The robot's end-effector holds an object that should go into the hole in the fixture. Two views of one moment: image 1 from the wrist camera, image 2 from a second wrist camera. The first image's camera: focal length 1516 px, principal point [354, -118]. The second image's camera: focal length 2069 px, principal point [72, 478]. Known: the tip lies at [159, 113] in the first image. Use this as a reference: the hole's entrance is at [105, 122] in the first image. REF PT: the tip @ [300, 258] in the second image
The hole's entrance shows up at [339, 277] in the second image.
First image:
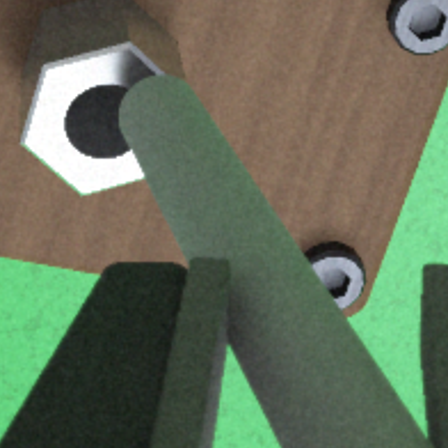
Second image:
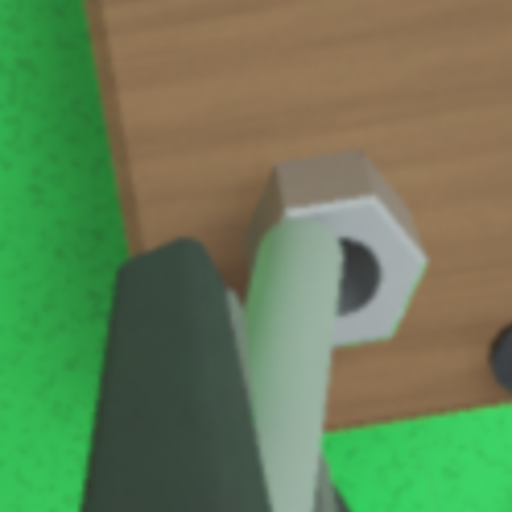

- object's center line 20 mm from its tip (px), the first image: [219, 216]
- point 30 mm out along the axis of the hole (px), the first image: [129, 337]
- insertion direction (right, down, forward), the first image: [-0.20, -0.30, 0.93]
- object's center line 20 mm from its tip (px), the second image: [284, 346]
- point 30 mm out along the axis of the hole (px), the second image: [383, 447]
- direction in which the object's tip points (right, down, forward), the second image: [0.15, -0.40, 0.90]
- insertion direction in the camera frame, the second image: [0.01, -0.46, 0.89]
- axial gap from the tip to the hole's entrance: 2.9 mm
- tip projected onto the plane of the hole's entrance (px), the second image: [297, 244]
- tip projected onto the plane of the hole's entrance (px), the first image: [156, 97]
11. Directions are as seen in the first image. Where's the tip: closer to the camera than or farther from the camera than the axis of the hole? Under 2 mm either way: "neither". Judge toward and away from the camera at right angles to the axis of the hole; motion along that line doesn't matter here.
neither
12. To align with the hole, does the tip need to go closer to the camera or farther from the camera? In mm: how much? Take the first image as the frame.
1.4 mm farther
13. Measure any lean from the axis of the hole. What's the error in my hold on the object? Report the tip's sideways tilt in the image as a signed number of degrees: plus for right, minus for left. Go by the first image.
-7.6°
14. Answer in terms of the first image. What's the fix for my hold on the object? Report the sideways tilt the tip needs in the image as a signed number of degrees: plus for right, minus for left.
7.6°
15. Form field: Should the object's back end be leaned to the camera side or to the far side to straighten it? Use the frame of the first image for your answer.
The back end should be leaned 4.5° to the far side.
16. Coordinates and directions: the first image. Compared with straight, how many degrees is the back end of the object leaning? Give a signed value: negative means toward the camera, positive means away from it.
-4.5°
